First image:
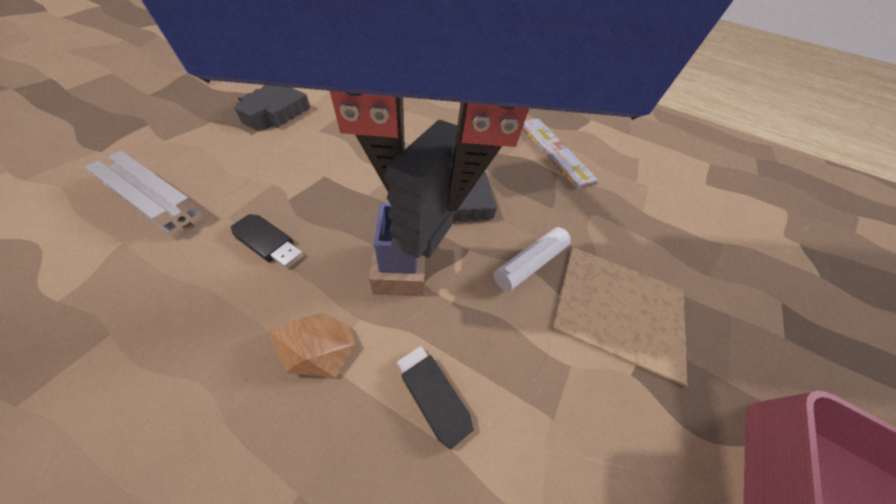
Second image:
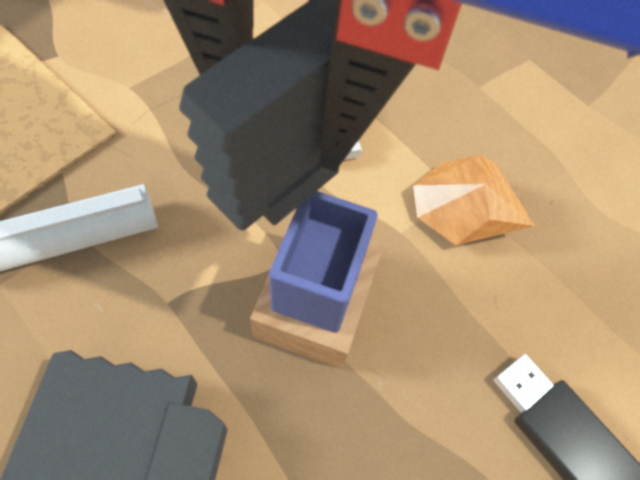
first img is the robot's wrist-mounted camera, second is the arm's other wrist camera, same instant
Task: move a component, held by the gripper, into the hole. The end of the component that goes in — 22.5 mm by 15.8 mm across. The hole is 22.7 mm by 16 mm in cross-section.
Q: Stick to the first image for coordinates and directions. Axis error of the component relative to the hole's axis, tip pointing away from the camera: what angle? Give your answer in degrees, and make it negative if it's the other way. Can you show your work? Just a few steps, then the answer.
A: Tip at [426, 240]
30 mm back along its center line: [428, 190]
If it were straight, that would be at [428, 194]
The difference has a component of 3.6 px farther from the camera
At about 1.79 px/mm, that's 3.6 / 1.79 = 2.0 mm
Its top leans asin(2.0 / 30) = 4° that way, so its tip points closer to the camera
So: -4

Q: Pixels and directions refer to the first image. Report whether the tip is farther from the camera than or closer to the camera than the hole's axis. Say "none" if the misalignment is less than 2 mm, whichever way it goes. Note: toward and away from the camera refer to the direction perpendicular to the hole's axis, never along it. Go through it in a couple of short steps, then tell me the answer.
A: The first image: tip at [426, 240], hole at [397, 223]
The second image: tip at [286, 186], hole at [325, 241]
Let g be the gap along the axis, d the offset away from the first image's camera, and s the offset to the right in the first image
s ≈ 13.6 mm
In the first image it looks -8.6 mm out along the axis: 0.65 g + 0.76 d - 0.05 s = -8.6
In the second image it looks 12.7 mm out along the axis: 0.44 g - 0.89 d + 0.11 s = 12.7
Solving: g = 1.6 mm, d = -11.8 mm
So: Closer

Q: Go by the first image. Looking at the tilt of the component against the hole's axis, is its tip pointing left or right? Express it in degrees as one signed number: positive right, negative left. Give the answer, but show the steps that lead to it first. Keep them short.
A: Tip at [426, 240]
30 mm back along its center line: [428, 190]
If it were straight, that would be at [428, 194]
The difference has a component of 0.2 px right
At about 2.54 px/mm, that's 0.2 / 2.54 = 0.1 mm
Its top leans asin(0.1 / 30) = 0° that way
So: 0

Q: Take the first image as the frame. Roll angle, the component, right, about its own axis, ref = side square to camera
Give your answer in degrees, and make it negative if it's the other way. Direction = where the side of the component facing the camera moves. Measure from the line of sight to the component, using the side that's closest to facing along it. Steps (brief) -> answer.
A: Across its tip, its midline runs from [414, 235] to [438, 245]
Square to the camera, that would run from [412, 239] to [439, 241]
So it's rolled about 27° left
So: -27

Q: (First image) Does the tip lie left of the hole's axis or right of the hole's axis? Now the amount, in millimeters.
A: Right, 13.6 mm

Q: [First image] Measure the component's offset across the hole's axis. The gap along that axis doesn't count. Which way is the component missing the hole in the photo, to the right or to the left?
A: It's missing it to the right.

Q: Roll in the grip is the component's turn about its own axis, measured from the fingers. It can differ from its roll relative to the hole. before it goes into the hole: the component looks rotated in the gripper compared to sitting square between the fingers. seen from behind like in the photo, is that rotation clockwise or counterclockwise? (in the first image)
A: clockwise

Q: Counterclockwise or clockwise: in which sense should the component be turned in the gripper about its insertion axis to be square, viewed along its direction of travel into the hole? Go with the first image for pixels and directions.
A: Counterclockwise

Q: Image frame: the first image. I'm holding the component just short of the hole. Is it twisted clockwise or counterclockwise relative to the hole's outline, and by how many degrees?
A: Clockwise, 27 degrees.

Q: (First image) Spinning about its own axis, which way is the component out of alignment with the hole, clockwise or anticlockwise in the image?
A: It's out clockwise.

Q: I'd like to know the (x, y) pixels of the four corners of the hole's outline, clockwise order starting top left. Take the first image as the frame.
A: [383, 205], [415, 207], [412, 242], [378, 241]

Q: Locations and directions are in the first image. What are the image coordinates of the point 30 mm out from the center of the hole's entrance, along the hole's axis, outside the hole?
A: [394, 176]

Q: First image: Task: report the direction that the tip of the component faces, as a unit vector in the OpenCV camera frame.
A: [-0.09, 0.63, 0.77]

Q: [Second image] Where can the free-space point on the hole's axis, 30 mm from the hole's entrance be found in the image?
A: [335, 177]

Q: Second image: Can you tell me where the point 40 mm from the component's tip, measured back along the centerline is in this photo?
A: [283, 89]

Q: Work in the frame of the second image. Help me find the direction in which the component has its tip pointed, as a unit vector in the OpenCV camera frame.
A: [-0.05, 0.39, 0.92]

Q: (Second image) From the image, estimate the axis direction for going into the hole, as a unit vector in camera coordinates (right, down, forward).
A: [-0.07, 0.45, 0.89]

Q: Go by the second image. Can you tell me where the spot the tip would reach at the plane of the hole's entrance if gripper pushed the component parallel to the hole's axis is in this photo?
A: [286, 189]

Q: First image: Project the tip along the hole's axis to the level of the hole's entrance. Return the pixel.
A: [426, 242]

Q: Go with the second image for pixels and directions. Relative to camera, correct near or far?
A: Near

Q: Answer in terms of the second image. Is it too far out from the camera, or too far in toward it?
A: Too far out from the camera, 14.3 mm.

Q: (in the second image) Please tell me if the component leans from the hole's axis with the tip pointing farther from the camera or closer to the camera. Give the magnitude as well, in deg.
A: Farther, 4°
